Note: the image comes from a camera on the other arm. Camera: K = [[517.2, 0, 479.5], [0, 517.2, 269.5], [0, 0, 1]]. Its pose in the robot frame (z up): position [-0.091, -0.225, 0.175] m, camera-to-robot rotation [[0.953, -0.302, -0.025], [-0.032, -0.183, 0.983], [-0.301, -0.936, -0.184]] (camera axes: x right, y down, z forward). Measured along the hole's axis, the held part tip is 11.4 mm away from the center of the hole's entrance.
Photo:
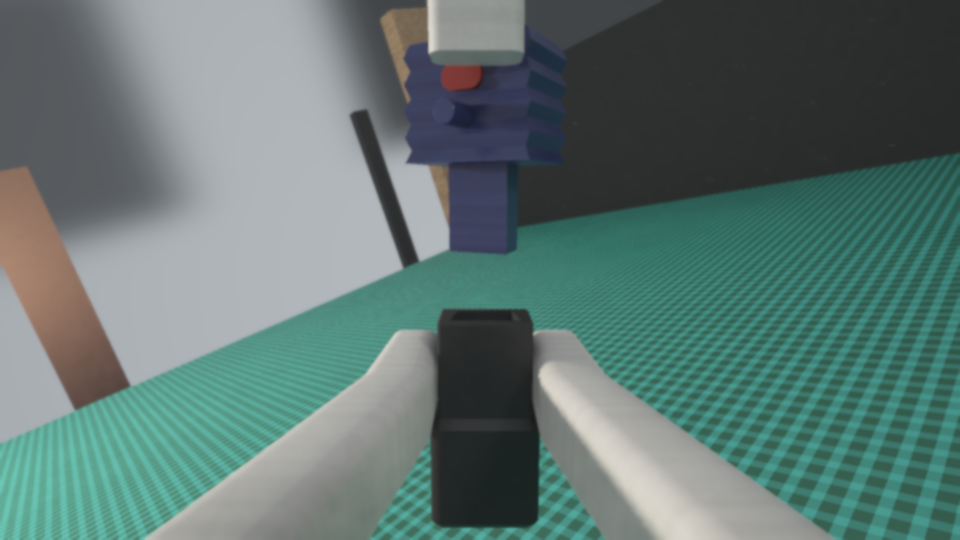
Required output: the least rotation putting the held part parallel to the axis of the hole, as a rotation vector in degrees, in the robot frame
[0, 0, 0]

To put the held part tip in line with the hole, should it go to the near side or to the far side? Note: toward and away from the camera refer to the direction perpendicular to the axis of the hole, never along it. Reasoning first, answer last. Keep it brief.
Tip at (486, 251), hole at (484, 315)
Gap along the axis ≈ 11.4 mm
Pushed straight in, it lands at (485, 307)
Its miss has a component of 7.7 px to the far side
Scale that way ≈ 1.17 px/mm
Offset = 7.7 / 1.17 = 6.6 mm
Answer: Near side

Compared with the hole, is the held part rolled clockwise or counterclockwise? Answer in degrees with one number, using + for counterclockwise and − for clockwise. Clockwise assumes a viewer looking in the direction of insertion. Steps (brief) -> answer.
Across its tip, its midline runs from (460, 249) to (512, 252)
Matched to the hole, that would run from (456, 251) to (515, 251)
So it's rolled about 29° clockwise
Answer: -29

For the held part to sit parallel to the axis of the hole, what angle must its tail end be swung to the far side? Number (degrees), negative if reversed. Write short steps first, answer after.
Tip at (486, 251)
30 mm back along its center line: (486, 93)
If it were straight, that would be at (486, 93)
The difference has a component of 0.0 px to the near side
At about 1.02 px/mm, that's 0.0 / 1.02 = 0.0 mm
Its tail end leans asin(0.0 / 30) = 0° that way
Answer: 0

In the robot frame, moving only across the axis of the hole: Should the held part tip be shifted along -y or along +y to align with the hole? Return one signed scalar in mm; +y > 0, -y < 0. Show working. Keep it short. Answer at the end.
Move right ≈ -0.2 mm, along [0.95, -0.04, -0.30]
Move to the far side ≈ -6.6 mm, along [0.03, 1.00, -0.05]
y: -0.2 × -0.04 + -6.6 × 1.0 = -6.6 mm
Answer: -6.6

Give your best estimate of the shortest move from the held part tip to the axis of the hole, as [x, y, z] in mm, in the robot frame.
[-0.4, -6.6, 0.4]

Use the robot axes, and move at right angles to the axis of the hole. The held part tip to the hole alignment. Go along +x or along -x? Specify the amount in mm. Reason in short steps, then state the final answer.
Move right ≈ -0.2 mm, along [0.95, -0.04, -0.30]
Move to the far side ≈ -6.6 mm, along [0.03, 1.00, -0.05]
x: -0.2 × 0.95 + -6.6 × 0.03 = -0.4 mm
Answer: -x, 0.4 mm
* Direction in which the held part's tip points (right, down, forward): [0.00, 0.99, 0.15]
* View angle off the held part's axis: 84°
